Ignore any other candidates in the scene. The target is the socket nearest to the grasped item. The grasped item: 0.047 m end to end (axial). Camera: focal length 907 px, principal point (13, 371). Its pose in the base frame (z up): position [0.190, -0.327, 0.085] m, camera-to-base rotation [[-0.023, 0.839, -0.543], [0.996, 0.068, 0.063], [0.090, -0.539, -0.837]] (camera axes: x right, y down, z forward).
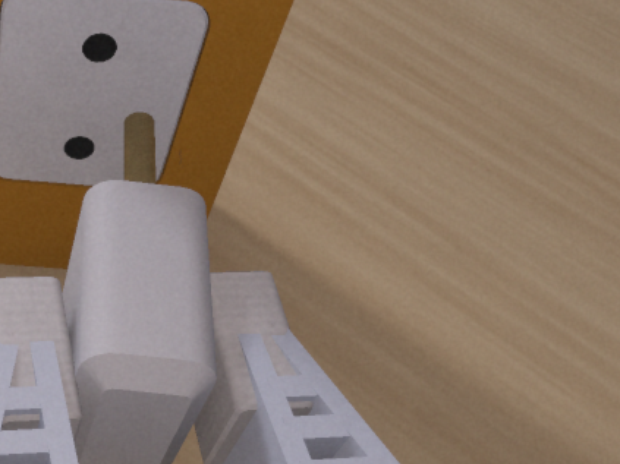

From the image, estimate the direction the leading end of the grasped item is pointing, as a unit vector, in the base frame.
[-1.00, 0.04, 0.01]
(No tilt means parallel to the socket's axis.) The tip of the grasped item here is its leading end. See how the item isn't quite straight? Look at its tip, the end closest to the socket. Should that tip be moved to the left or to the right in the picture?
Left
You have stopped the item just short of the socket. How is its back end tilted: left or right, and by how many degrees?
Left, 2.5°
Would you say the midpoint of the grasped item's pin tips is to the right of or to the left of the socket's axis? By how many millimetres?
5 mm right
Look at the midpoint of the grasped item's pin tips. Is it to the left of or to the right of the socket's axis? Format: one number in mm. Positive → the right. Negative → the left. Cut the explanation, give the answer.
5
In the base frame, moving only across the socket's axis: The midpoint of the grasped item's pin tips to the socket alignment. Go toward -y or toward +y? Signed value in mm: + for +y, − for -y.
-6
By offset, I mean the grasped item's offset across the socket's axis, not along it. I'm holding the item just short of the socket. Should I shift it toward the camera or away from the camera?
I should shift it toward the camera.
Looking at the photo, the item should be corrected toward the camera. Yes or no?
Yes
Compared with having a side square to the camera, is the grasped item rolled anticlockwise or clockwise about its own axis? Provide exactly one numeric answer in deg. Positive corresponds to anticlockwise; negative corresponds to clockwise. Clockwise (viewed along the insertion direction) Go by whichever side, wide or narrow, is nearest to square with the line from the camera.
-11.2
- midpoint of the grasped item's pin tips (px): (125, 169)
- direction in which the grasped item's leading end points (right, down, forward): [0.07, -0.84, 0.53]
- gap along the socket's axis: 9 mm
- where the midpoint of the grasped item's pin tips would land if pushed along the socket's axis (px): (123, 129)
